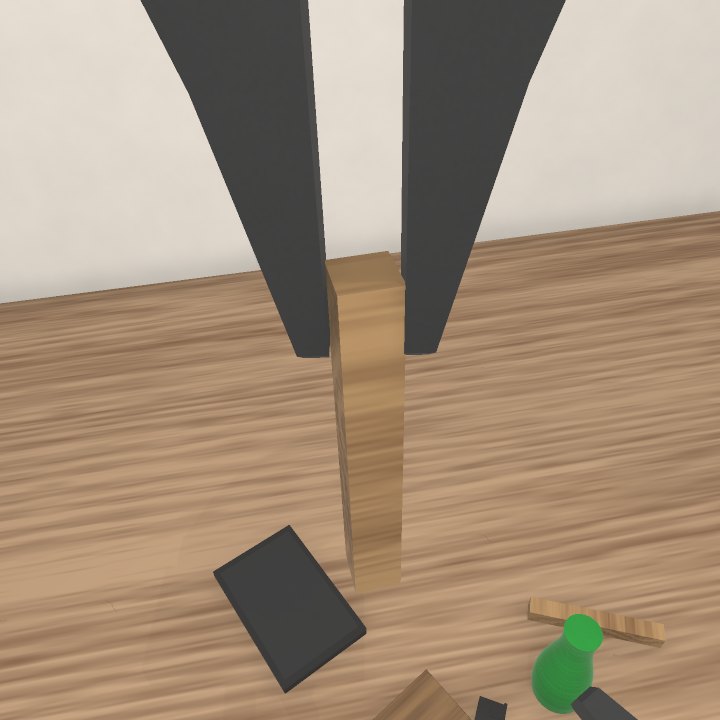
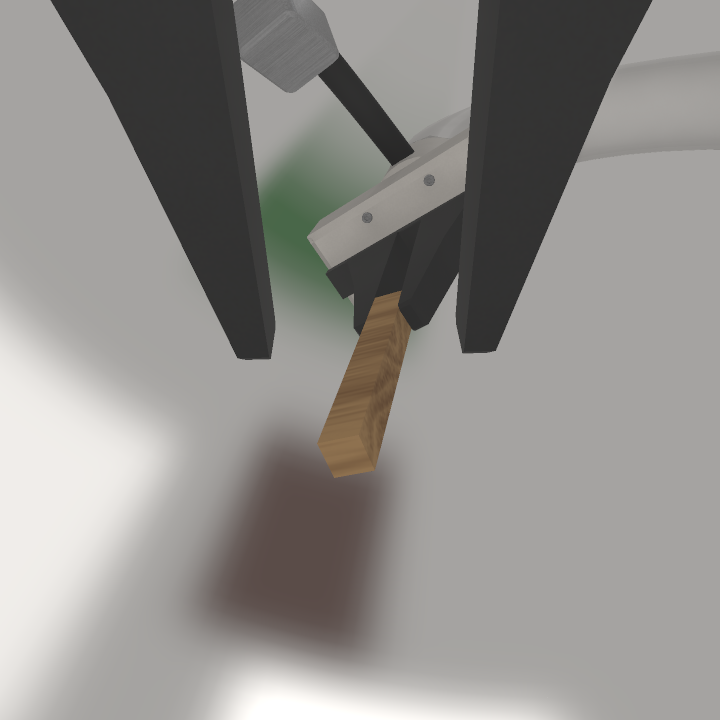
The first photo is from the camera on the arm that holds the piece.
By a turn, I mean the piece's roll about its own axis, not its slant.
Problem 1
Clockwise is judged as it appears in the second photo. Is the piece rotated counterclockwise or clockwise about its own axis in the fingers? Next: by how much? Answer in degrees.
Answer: 13 degrees clockwise
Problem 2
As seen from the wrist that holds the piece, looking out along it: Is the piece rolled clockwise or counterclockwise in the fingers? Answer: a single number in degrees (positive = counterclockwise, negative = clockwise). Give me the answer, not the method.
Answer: +13
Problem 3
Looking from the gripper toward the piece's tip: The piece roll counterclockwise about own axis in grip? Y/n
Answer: yes
